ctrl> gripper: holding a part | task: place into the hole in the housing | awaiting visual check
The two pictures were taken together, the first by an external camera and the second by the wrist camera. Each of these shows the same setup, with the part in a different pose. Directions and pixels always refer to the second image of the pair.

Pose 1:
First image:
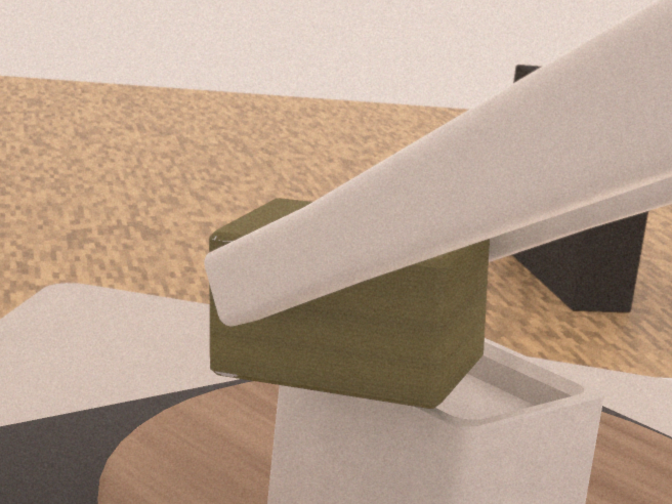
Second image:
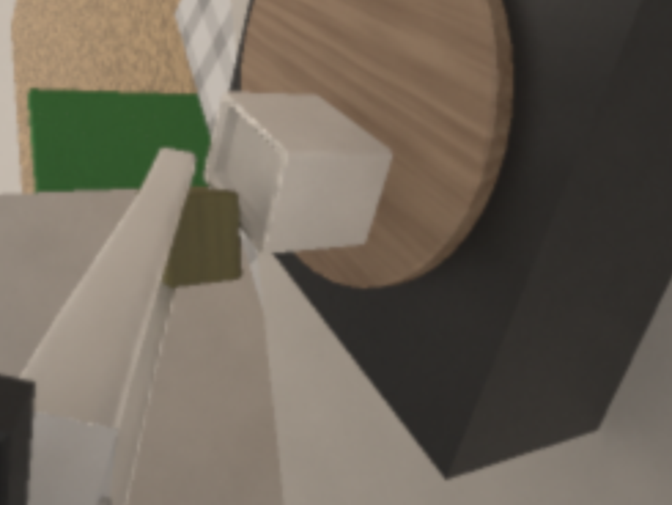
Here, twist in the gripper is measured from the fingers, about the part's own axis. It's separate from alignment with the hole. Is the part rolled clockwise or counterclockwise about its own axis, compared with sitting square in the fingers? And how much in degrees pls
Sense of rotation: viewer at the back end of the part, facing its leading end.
counterclockwise, 29 degrees

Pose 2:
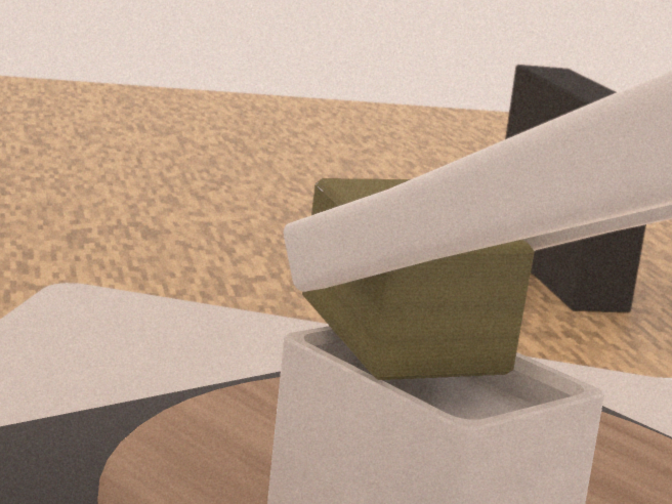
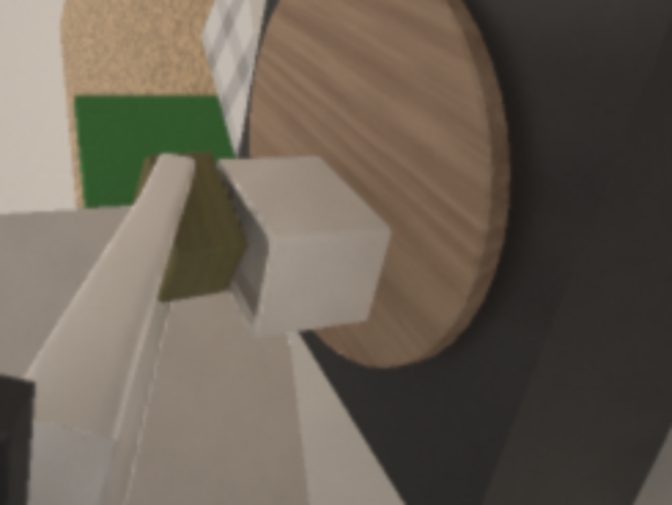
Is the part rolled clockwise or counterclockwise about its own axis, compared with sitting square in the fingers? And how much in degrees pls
clockwise, 20 degrees
